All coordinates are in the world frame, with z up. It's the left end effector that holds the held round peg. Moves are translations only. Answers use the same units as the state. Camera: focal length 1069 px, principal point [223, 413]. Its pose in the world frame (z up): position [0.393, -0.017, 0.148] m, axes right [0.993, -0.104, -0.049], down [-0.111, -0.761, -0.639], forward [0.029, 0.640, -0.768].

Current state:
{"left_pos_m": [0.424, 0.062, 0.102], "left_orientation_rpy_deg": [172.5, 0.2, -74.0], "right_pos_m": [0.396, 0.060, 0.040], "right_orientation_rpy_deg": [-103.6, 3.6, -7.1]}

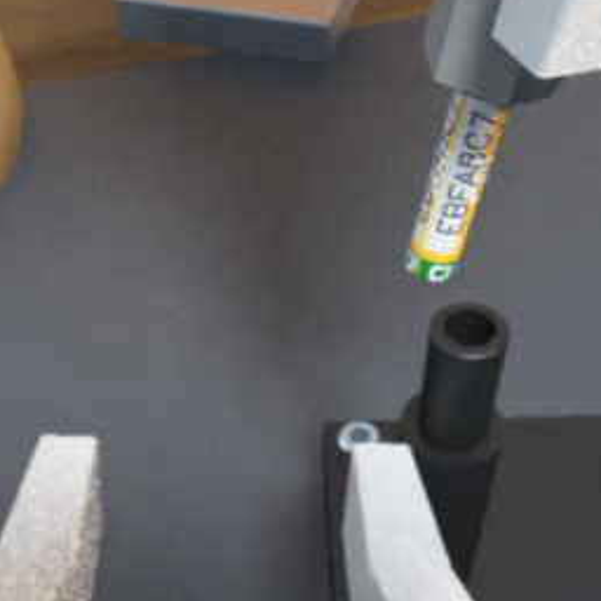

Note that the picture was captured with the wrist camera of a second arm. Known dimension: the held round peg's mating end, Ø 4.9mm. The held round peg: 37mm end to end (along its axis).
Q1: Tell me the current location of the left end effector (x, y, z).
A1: [0.424, 0.062, 0.102]
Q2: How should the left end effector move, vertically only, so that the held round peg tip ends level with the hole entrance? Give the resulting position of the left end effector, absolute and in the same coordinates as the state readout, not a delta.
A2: [0.424, 0.062, 0.091]
